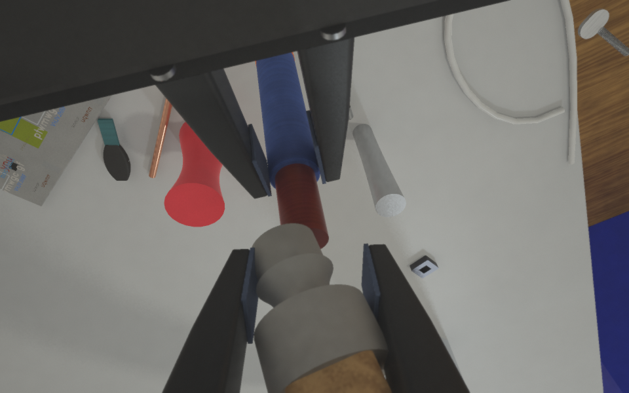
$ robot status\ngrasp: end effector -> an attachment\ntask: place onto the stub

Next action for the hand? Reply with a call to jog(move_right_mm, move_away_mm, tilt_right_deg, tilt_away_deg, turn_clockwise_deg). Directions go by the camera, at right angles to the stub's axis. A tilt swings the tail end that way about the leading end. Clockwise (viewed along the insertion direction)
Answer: jog(6.7, 2.7, -11, 4, 0)

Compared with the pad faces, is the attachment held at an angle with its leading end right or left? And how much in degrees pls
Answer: 18° left
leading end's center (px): [282, 246]
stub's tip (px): [306, 241]
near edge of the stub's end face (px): [304, 228]
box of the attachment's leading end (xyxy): [250, 222, 313, 267]
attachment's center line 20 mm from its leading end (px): [305, 306]
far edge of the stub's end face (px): [307, 253]
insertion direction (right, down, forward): [-0.16, -0.76, 0.64]
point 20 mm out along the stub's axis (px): [317, 306]
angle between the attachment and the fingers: 23°
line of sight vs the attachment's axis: 53°
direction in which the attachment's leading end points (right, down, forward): [-0.34, -0.66, 0.67]
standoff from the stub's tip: 1.9 mm
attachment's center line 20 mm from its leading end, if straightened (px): [291, 313]
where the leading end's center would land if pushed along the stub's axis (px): [281, 240]
